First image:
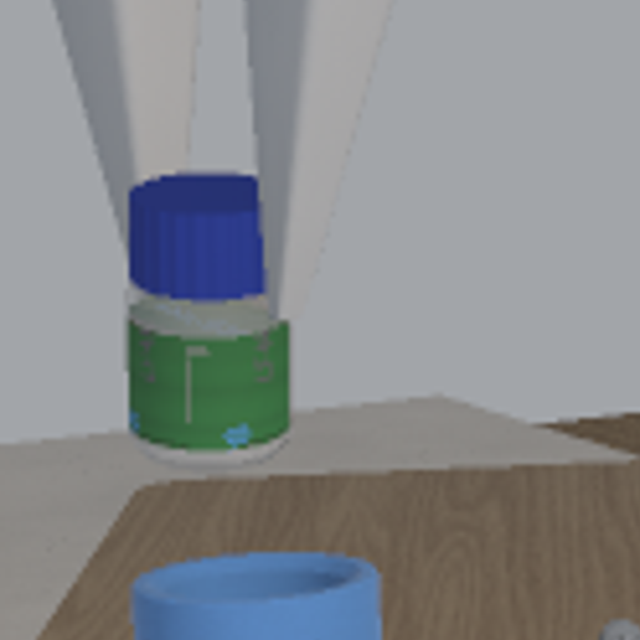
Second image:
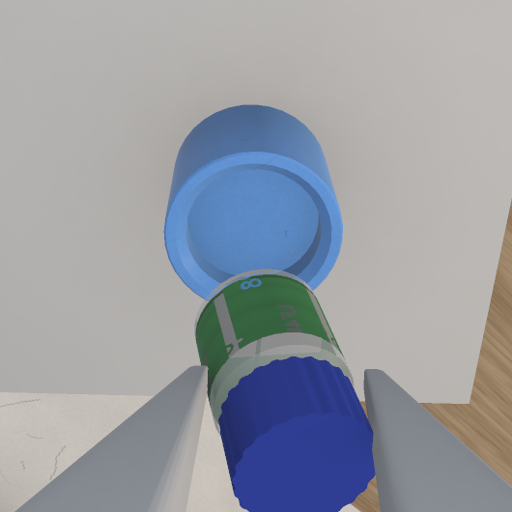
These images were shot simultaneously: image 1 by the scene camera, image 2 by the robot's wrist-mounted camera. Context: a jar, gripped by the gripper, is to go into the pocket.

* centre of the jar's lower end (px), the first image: (210, 449)
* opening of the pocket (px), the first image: (254, 576)
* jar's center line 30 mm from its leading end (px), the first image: (207, 242)
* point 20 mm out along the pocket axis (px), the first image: (245, 437)
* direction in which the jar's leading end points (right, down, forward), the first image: [-0.02, 0.92, 0.40]
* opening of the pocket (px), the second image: (254, 236)
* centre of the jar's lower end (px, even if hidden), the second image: (255, 316)
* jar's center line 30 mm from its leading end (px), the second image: (295, 435)
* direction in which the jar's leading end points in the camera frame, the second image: [-0.23, -0.47, 0.85]
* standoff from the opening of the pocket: 19.3 mm
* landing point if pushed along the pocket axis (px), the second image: (253, 264)
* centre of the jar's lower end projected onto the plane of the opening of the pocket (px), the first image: (219, 583)

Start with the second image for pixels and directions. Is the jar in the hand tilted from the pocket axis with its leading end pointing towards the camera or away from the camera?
towards

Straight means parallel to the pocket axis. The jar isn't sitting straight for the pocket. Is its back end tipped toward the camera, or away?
Away

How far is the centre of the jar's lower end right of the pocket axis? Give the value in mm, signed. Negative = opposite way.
-0.4

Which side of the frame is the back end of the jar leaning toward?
Right

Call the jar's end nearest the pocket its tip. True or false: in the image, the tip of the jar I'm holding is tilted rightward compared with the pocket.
False

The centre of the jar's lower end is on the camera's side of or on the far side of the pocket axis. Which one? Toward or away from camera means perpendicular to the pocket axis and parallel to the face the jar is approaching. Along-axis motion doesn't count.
far side

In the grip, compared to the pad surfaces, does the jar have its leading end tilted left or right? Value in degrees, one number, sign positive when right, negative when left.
-14

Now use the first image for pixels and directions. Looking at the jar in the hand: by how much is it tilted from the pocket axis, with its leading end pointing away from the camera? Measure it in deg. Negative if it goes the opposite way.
10

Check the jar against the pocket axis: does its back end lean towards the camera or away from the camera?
towards

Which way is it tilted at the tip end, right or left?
left
